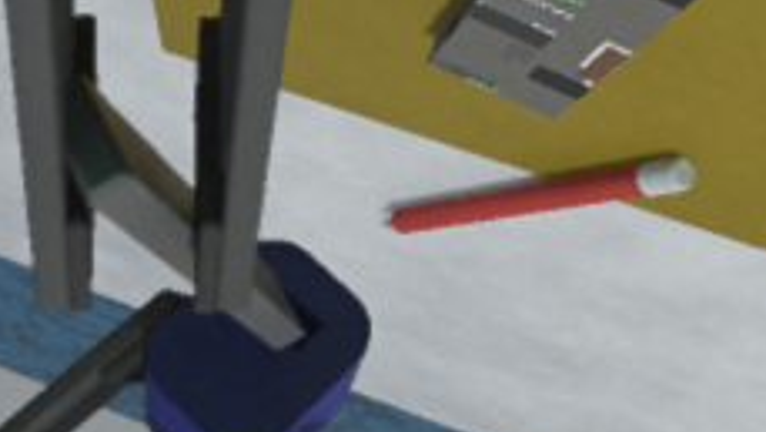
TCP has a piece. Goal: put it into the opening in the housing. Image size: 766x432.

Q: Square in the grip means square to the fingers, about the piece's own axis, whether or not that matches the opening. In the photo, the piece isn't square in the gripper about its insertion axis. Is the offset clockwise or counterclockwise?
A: Counterclockwise
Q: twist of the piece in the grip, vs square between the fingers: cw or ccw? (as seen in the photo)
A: ccw
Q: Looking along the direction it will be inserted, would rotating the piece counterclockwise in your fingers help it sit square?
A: No
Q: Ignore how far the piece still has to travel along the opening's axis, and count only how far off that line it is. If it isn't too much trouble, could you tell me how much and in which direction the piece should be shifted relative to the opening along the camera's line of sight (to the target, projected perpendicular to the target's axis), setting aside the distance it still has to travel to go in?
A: 2 mm away from the camera
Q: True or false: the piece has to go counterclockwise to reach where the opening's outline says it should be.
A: True.
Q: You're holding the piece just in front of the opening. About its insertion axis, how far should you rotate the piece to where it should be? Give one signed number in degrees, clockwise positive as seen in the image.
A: -19.0°
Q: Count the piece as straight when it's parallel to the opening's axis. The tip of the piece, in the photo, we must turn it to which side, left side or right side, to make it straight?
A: left
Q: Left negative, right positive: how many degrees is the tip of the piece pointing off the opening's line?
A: 12.2°
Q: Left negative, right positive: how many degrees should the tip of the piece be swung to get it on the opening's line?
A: -12.2°
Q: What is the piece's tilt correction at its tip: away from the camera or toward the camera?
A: The tip needs 14.2° toward the camera.
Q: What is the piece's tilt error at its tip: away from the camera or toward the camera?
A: The tip is off by 14.2° away from the camera.
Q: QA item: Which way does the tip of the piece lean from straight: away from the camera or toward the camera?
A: The tip leans 14.2° away from the camera.
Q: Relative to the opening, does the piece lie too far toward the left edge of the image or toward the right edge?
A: It lies too far toward the left edge.
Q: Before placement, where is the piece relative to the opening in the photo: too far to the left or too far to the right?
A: It's too far to the left.
